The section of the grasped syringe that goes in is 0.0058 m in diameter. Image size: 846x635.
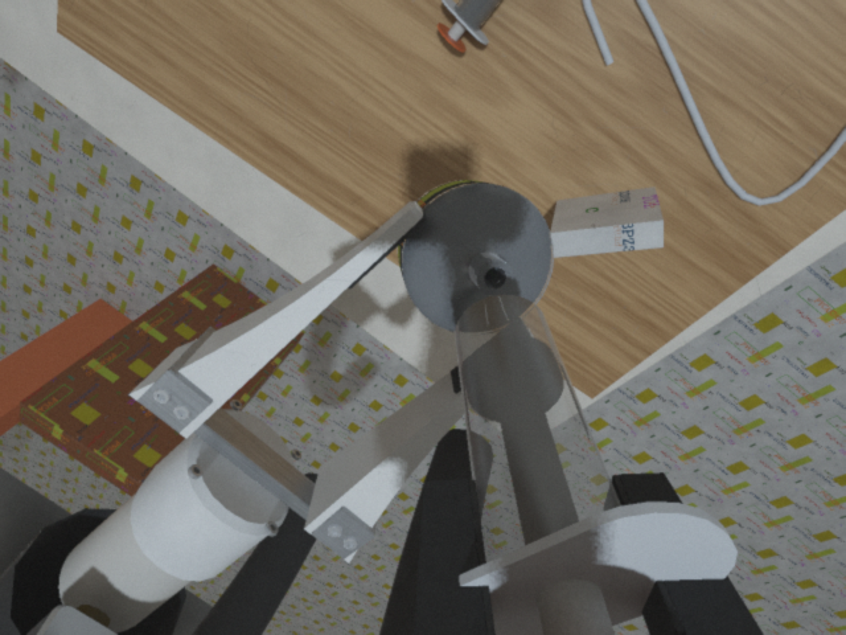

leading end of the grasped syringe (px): [492, 302]
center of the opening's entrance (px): [495, 278]
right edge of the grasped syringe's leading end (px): [500, 302]
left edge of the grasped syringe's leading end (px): [484, 302]
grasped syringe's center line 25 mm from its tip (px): [507, 360]
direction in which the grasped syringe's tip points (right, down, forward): [-0.01, -0.56, 0.83]
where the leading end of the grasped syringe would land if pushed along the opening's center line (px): [483, 291]
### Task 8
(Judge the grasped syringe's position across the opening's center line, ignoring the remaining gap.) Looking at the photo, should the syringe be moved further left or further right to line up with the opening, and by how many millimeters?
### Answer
Further right, 3.5 mm
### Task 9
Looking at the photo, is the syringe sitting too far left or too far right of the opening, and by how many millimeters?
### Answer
Too far left, 3.5 mm
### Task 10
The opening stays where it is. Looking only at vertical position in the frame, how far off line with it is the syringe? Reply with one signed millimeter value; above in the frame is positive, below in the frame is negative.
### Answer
-4.0 mm
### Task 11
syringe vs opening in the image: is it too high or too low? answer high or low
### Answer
low
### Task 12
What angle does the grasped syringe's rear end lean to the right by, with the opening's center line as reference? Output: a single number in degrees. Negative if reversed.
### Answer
-4
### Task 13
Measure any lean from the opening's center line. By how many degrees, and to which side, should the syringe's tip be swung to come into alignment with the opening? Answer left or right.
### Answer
4 degrees, left
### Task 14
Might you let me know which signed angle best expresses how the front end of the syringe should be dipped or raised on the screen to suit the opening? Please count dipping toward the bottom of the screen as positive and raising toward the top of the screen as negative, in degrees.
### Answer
+17°
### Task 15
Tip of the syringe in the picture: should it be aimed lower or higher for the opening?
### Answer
lower
